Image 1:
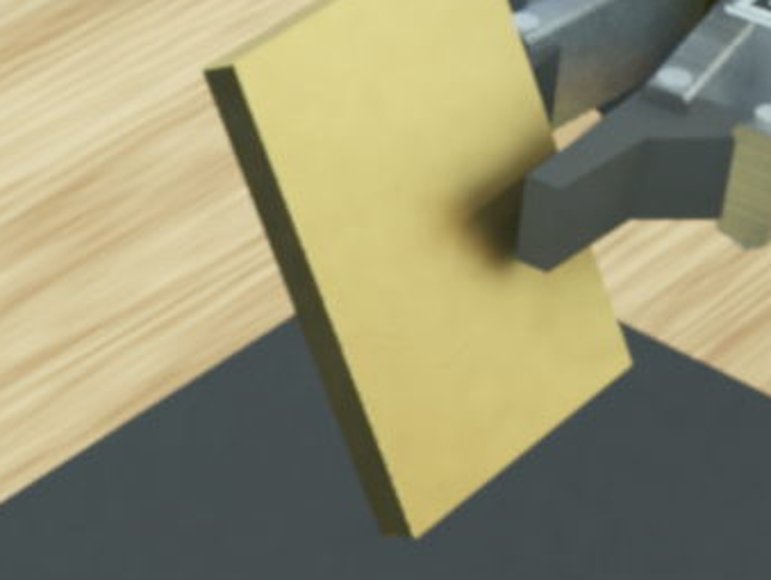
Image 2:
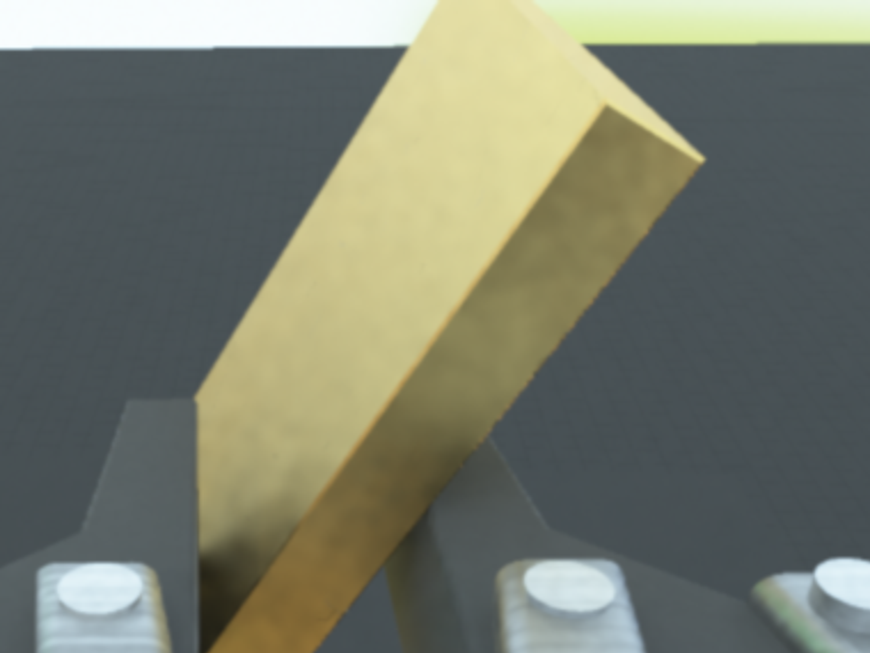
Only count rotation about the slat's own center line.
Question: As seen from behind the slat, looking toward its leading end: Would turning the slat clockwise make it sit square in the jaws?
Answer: no
